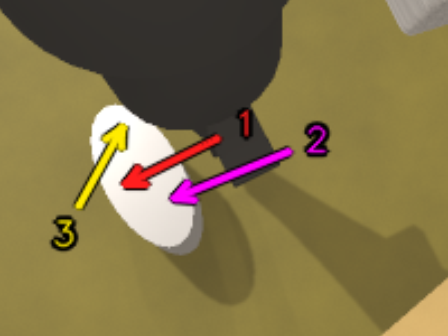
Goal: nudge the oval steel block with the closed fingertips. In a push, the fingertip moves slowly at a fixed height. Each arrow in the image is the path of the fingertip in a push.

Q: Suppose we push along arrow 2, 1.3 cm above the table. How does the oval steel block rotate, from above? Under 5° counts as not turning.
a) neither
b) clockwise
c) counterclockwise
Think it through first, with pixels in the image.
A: The push goes from [288, 151] to [174, 198].
In the image, it goes mostly left.
The center of mass is at [150, 183].
The push's line passes below the center of mass.
Pushing left, below the center of mass, turns it clockwise.
Answer: b
